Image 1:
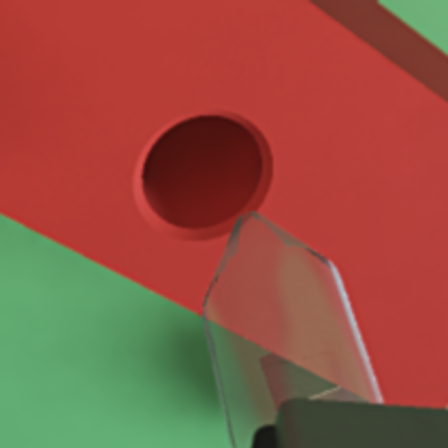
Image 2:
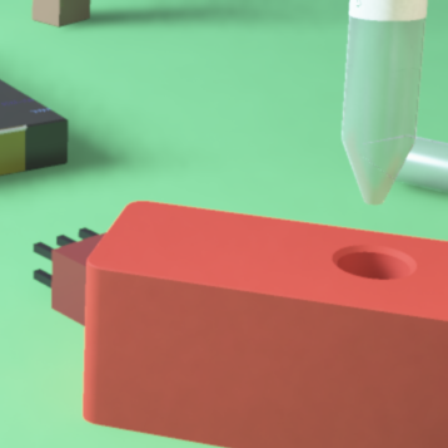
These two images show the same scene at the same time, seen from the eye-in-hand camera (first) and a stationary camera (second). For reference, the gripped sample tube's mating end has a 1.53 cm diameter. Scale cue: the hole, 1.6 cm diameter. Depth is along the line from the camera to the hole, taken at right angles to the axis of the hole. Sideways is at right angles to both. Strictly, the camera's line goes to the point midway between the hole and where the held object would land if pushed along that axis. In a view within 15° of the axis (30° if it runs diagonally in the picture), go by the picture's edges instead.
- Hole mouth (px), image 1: [203, 179]
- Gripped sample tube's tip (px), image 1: [250, 225]
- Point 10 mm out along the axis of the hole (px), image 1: [216, 219]
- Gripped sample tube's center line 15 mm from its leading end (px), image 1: [273, 310]
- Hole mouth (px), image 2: [374, 261]
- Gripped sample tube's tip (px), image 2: [373, 202]
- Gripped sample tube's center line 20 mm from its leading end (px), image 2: [380, 110]
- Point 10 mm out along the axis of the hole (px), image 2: [379, 219]
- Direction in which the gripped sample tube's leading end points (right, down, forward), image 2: [0.01, 0.94, 0.34]
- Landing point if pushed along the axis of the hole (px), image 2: [365, 266]
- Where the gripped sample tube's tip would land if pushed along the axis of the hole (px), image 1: [227, 163]
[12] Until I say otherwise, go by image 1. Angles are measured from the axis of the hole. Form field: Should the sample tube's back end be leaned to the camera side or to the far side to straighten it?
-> The back end should be leaned 6° to the camera side.
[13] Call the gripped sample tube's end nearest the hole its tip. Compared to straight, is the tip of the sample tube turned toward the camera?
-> Yes
